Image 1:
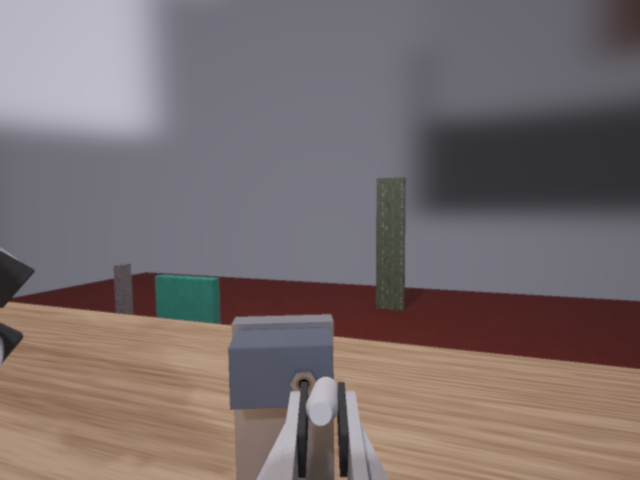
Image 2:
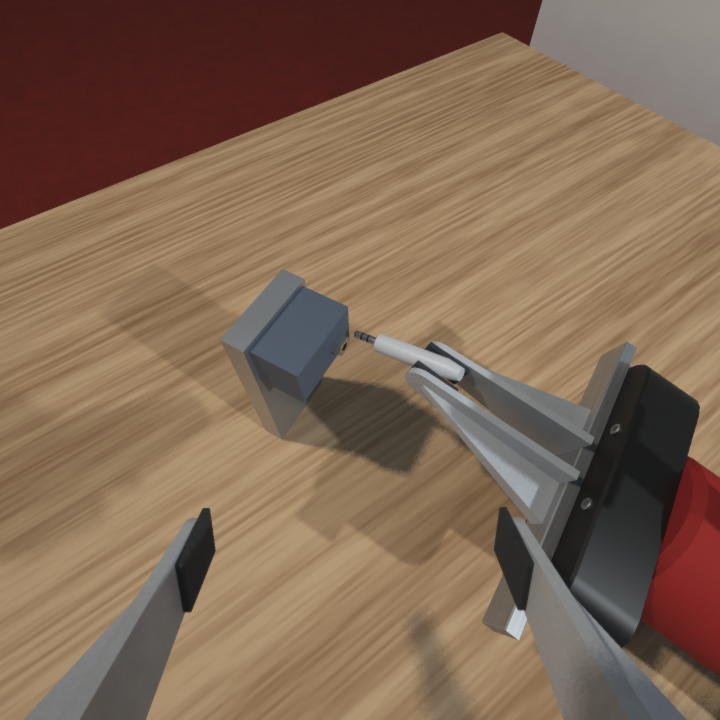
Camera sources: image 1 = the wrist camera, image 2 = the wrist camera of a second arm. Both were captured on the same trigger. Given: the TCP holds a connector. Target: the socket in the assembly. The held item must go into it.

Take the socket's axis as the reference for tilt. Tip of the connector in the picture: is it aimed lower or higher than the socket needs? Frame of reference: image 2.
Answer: lower

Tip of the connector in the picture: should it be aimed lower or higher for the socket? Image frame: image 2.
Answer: higher

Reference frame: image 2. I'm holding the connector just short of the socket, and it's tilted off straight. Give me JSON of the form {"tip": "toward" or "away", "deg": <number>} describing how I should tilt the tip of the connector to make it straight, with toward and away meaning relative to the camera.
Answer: {"tip": "toward", "deg": 18}

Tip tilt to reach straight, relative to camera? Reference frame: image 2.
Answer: 18° toward the camera.

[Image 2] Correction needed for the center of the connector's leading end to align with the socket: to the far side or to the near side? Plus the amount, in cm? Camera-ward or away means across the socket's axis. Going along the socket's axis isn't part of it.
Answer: near side, 0.4 cm

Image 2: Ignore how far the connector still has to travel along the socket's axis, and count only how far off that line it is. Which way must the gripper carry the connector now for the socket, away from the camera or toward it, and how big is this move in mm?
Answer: Toward the camera, 4 mm.
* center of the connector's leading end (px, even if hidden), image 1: (327,384)
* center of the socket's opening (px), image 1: (303,384)
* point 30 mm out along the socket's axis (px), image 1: (305,426)
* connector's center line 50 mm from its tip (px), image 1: (321,410)
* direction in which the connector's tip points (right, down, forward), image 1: [0.03, 0.20, 0.98]
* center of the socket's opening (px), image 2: (344,346)
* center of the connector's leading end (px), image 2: (355,333)
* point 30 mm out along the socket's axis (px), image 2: (404,375)
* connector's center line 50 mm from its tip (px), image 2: (452,371)
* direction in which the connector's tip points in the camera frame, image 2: [-0.77, -0.33, 0.54]
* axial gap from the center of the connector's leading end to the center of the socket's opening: 0.1 cm
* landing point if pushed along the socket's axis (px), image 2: (354,333)
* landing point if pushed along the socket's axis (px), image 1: (327,383)
